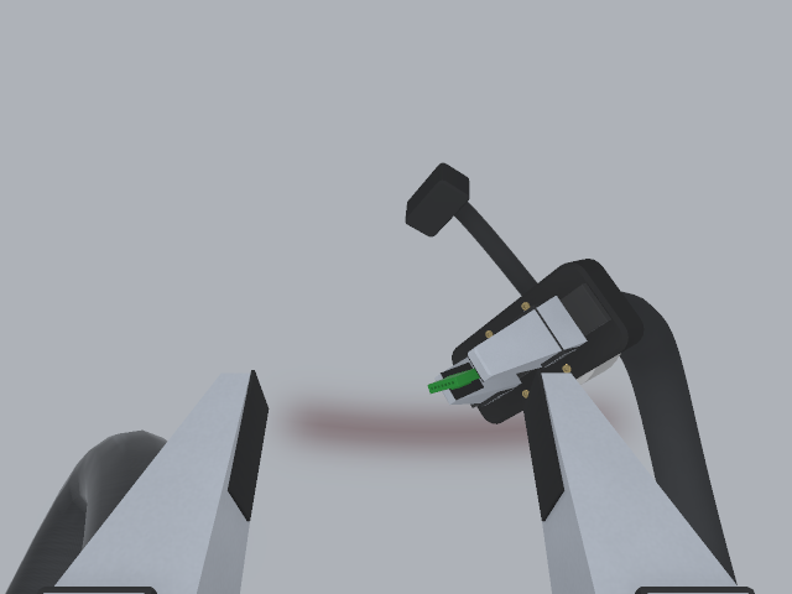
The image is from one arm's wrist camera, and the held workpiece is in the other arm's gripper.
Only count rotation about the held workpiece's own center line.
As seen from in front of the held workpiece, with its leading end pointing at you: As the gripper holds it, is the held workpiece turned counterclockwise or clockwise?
clockwise
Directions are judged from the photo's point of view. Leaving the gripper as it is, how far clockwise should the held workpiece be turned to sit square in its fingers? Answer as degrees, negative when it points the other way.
-15
